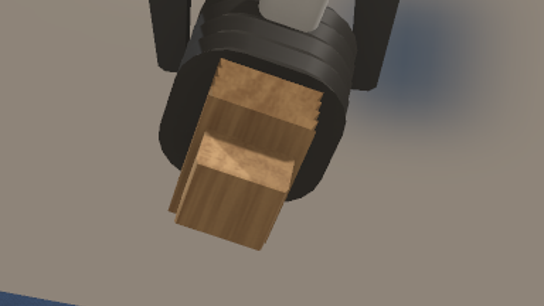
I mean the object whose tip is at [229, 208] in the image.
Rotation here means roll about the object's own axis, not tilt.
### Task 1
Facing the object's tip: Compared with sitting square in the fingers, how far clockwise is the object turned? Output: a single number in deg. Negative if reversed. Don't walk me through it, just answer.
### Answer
+17.0
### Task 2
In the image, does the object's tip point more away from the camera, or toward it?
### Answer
toward
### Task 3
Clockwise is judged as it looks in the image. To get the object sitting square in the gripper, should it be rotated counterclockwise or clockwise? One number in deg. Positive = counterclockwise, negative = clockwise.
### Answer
+17.0
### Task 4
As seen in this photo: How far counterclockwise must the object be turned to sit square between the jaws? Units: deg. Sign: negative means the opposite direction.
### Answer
+17.0
